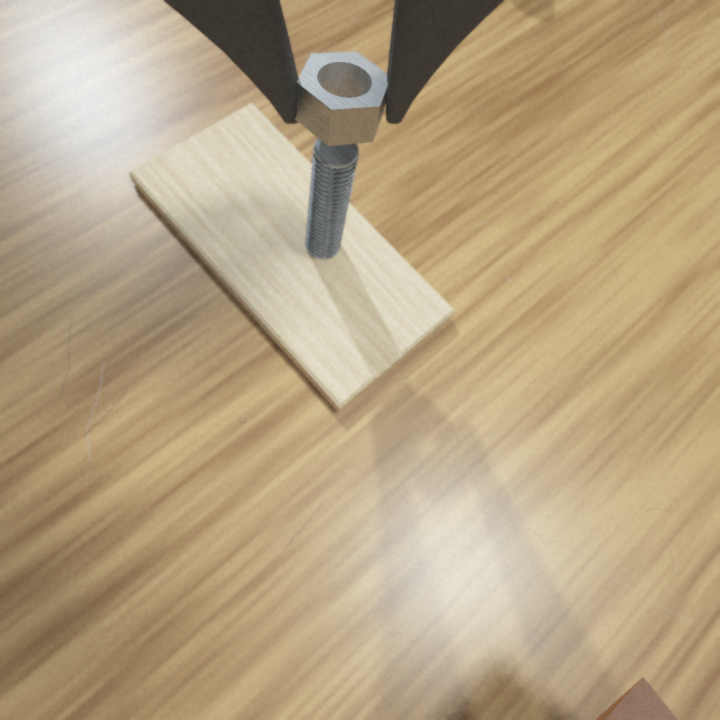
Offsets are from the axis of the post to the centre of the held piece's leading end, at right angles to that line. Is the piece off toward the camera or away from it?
away
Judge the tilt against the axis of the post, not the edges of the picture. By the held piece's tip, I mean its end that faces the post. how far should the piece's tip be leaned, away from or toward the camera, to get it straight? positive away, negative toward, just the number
+8°
